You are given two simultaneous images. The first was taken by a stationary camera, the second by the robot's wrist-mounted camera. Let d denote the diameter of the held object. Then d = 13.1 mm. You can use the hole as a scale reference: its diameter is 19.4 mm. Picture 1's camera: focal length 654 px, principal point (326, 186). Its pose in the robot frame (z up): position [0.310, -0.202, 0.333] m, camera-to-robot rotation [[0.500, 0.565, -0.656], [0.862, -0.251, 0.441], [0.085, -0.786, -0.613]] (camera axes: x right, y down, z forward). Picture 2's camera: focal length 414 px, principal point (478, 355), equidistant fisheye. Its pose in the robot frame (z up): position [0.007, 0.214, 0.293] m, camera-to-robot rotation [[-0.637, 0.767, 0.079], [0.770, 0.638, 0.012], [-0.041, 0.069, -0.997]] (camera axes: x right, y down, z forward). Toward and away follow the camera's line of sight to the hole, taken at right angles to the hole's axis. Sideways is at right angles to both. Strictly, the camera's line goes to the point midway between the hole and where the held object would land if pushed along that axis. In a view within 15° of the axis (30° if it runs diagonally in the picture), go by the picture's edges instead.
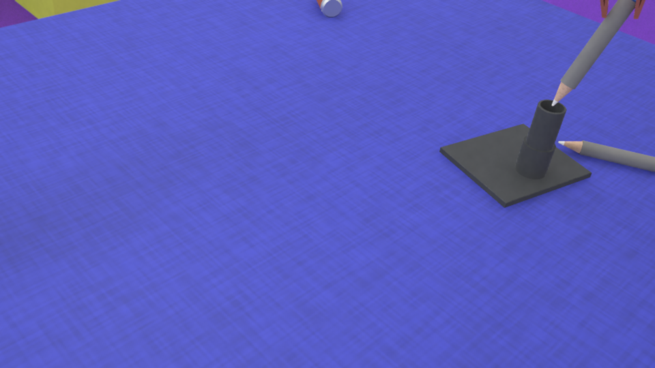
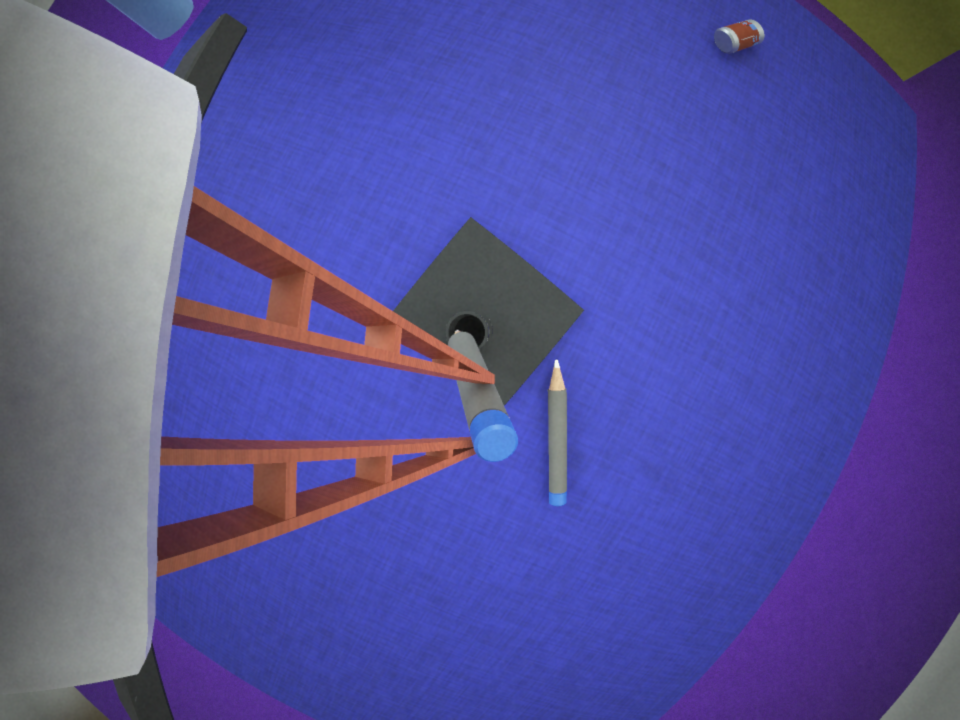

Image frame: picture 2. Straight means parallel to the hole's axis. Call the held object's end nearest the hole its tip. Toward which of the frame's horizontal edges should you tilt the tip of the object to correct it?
Toward the bottom edge
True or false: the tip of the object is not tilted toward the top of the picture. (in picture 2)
False
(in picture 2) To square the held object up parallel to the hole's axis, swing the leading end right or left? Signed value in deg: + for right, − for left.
11
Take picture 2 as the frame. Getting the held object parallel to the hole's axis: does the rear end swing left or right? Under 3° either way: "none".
left
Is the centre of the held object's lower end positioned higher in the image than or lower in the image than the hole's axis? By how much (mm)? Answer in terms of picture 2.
higher, 0.5 mm
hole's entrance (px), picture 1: (552, 106)
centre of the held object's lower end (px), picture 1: (552, 105)
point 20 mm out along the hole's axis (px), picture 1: (559, 84)
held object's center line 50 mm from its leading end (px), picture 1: (591, 51)
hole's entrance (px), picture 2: (466, 332)
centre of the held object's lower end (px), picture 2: (457, 331)
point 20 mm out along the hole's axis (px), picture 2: (463, 333)
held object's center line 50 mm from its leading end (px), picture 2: (470, 369)
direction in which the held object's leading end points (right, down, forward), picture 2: [-0.15, -0.36, 0.92]
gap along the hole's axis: 3.2 mm
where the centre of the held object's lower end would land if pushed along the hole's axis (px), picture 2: (457, 331)
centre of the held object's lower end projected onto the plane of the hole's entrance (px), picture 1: (551, 109)
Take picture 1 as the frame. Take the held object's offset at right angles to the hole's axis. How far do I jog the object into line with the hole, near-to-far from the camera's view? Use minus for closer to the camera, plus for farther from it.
+4.7 mm
